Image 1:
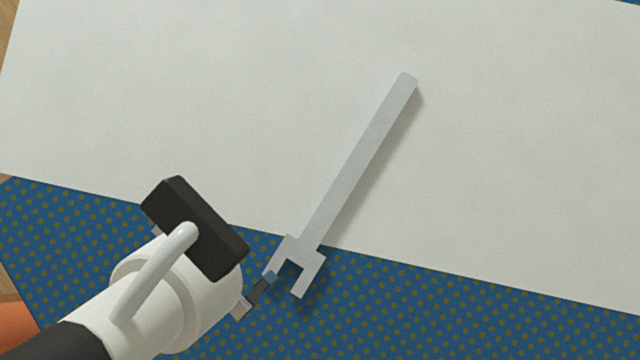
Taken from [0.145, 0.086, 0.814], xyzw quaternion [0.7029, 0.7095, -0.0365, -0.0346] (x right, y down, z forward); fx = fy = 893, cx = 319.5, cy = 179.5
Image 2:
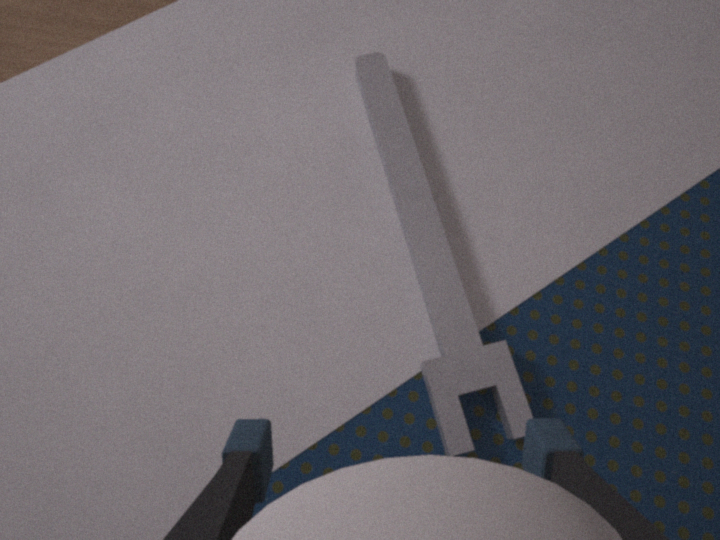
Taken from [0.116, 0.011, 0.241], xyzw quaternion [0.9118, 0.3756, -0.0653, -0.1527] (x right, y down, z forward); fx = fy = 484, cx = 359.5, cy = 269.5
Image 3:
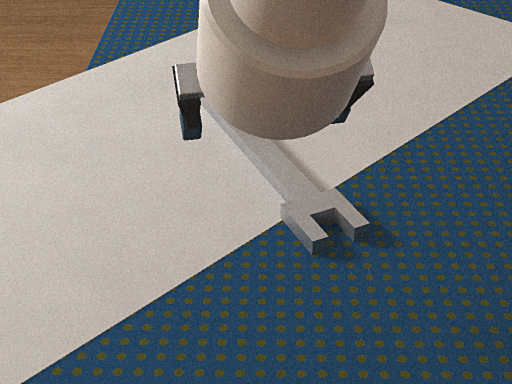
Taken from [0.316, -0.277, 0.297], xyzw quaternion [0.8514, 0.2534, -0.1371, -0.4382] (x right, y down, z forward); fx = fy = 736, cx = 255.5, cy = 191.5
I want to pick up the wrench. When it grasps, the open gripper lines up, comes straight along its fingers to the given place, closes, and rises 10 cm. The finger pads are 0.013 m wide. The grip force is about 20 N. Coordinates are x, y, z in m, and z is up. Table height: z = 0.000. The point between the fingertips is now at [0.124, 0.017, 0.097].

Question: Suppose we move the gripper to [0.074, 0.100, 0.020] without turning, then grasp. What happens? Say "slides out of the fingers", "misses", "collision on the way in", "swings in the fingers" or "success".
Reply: misses
